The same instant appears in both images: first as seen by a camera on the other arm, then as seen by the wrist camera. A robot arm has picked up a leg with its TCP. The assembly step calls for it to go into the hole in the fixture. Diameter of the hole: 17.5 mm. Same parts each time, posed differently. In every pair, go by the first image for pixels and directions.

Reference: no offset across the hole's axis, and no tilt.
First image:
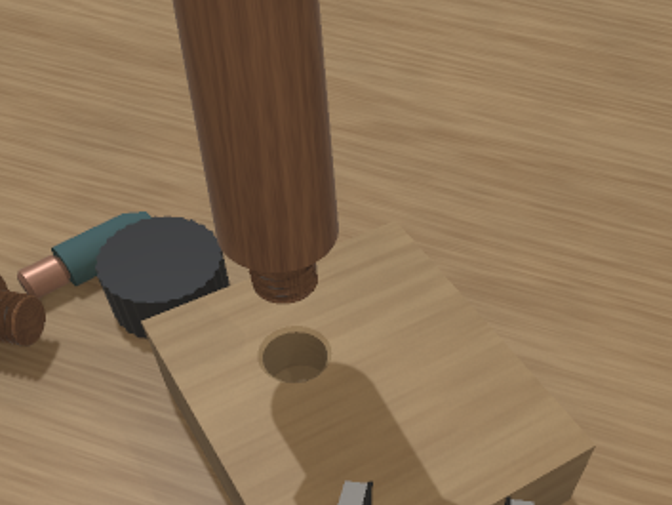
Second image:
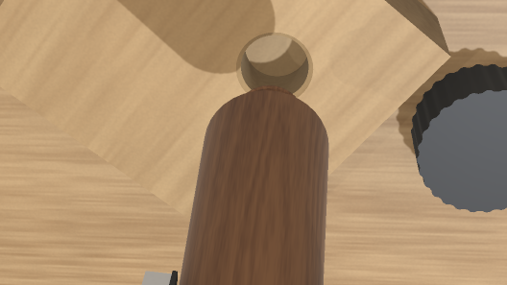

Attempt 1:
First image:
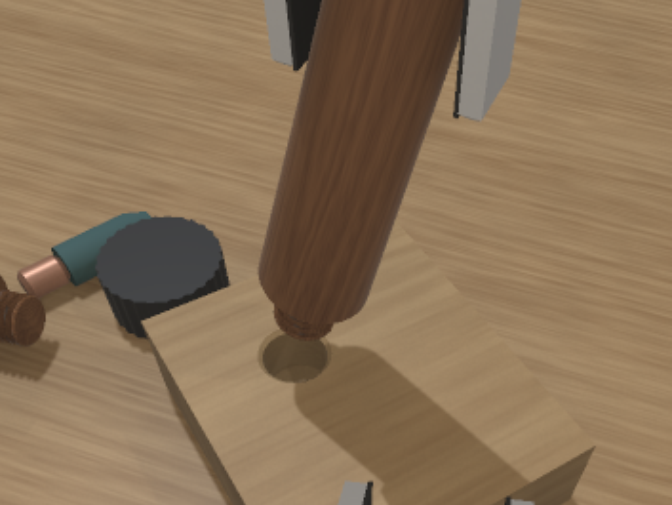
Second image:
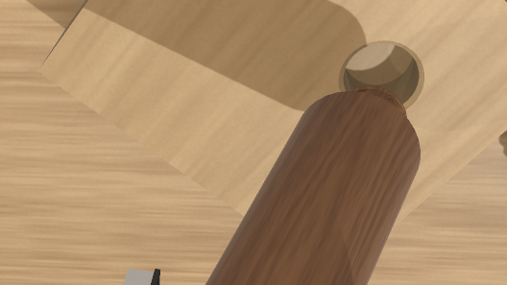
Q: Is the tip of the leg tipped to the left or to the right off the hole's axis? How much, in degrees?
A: Left, 13°

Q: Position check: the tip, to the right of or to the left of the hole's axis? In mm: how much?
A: Right, 3 mm

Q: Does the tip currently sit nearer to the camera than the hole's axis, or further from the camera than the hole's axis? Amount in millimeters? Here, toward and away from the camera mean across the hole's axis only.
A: Further, 1 mm
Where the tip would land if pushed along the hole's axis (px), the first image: (307, 348)
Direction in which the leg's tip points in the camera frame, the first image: [-0.29, 0.45, 0.85]

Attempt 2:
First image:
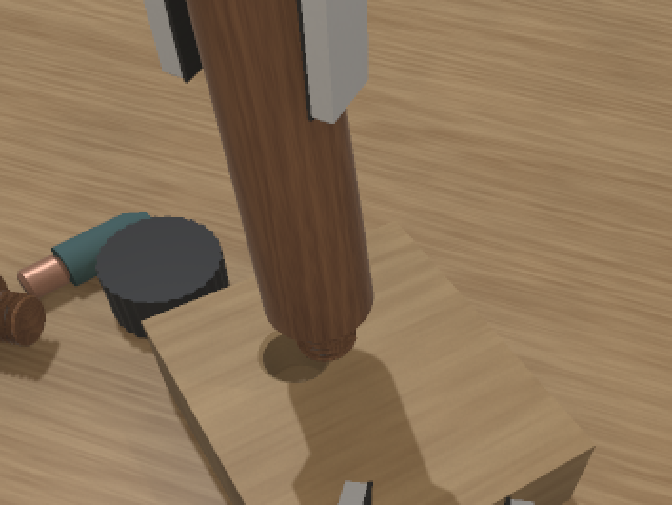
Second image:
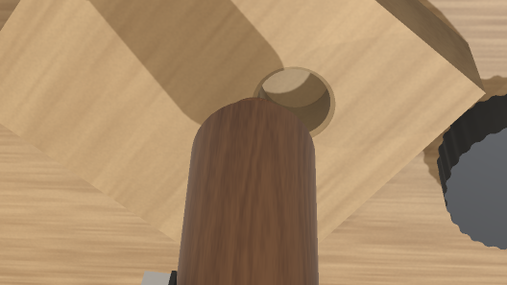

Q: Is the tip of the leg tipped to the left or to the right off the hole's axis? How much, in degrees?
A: Right, 4°

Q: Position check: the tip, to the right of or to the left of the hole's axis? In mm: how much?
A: Right, 9 mm

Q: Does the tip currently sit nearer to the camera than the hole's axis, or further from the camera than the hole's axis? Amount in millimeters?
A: Nearer, 2 mm
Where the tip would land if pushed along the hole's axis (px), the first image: (328, 357)
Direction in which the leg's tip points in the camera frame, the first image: [0.03, 0.50, 0.87]

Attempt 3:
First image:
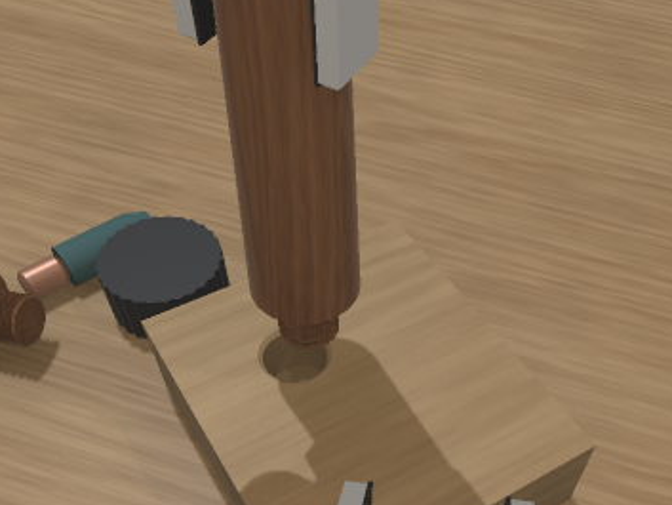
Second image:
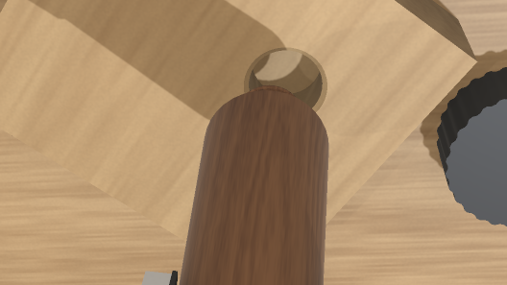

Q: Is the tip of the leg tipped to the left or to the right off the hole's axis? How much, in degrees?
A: Left, 1°

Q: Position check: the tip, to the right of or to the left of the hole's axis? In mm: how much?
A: Right, 5 mm

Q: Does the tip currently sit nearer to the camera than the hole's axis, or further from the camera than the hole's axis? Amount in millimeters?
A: Further, 1 mm
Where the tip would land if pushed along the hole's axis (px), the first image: (311, 349)
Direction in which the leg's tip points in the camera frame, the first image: [-0.05, 0.55, 0.83]

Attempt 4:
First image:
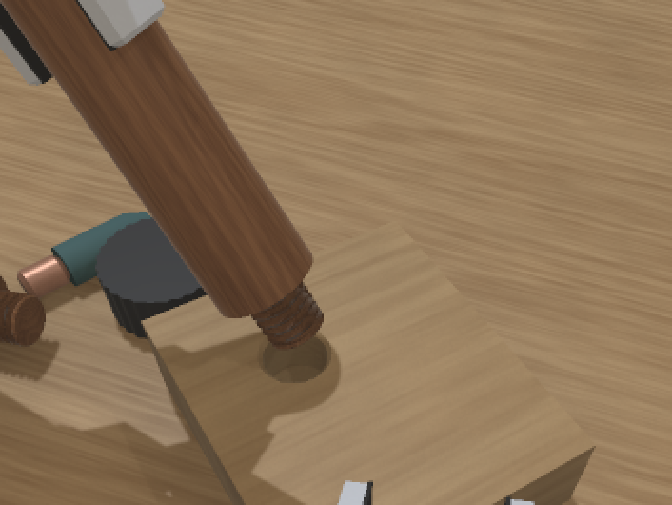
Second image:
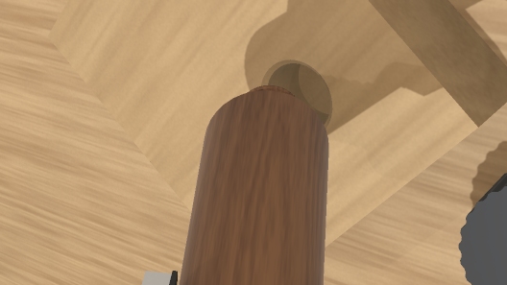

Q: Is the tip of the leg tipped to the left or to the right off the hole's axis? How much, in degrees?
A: Right, 24°

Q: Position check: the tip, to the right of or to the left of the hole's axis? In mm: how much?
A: Right, 2 mm

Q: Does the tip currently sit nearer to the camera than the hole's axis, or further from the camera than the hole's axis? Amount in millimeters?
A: 0 mm
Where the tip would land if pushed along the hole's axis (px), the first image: (301, 352)
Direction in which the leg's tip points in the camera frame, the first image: [0.42, 0.66, 0.62]
